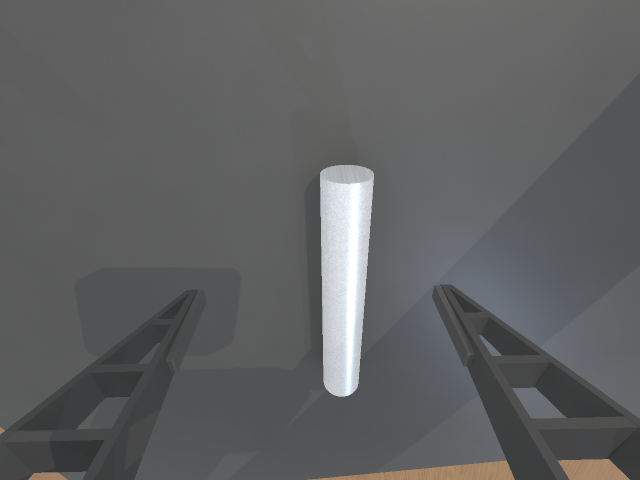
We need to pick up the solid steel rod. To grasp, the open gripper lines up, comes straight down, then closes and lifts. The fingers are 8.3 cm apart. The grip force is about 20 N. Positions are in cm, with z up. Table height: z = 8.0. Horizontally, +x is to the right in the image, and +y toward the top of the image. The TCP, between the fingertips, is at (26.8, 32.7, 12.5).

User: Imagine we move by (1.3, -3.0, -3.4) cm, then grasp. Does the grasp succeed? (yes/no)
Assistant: yes

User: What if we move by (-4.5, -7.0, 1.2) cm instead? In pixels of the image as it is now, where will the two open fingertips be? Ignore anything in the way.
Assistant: (124, 434) and (311, 430)

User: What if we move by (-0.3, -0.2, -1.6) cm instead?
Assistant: (211, 273) and (412, 268)

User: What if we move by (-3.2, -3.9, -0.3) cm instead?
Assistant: (150, 359) and (341, 354)

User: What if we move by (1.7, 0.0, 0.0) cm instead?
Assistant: (251, 295) and (477, 290)

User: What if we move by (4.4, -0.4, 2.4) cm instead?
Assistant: (329, 354) and (594, 348)

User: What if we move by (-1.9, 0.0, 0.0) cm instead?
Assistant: (153, 296) and (381, 291)

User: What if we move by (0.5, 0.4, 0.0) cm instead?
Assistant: (218, 286) and (449, 281)

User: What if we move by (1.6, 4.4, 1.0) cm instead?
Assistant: (224, 196) and (532, 190)
